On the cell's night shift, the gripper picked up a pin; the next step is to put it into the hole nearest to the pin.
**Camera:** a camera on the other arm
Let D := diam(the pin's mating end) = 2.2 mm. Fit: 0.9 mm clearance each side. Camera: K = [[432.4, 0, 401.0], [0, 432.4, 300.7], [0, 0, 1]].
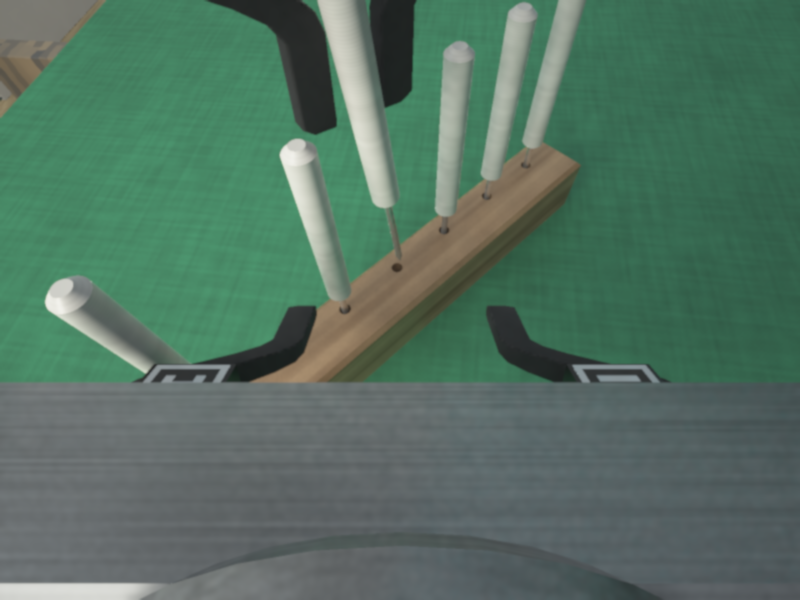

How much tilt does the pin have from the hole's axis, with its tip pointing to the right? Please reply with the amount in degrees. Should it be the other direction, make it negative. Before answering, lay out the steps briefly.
Tip at (400, 260)
50 mm back along its center line: (376, 155)
If it were straight, that would be at (393, 137)
The difference has a component of 17.6 px to the left
At about 4.26 px/mm, that's 17.6 / 4.26 = 4.1 mm
Its top leans asin(4.1 / 50) = 5° that way, so its tip points to the right
Final answer: 5
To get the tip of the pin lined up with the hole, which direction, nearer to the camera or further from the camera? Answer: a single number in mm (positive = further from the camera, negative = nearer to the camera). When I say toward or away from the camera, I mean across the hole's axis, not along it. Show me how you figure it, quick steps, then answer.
Tip at (400, 260), hole at (397, 267)
Gap along the axis ≈ 6.9 mm
Pushed straight in, it lands at (400, 271)
Its miss has a component of 4.2 px nearer to the camera
Scale that way ≈ 2.35 px/mm
Offset = 4.2 / 2.35 = 1.8 mm
Final answer: 1.8
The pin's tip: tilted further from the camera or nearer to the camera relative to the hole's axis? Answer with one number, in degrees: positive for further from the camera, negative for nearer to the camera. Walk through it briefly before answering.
If it were straight, the pin would be seen about 35° from end-on
It's seen about 30° from end-on
Its top leans 35 - 30 = 5° nearer to the camera, so its tip points further from the camera
Final answer: 5
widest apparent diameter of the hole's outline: 11 px
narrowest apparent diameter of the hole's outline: 9 px
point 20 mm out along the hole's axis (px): (394, 231)
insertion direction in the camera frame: [0.03, 0.50, 0.87]
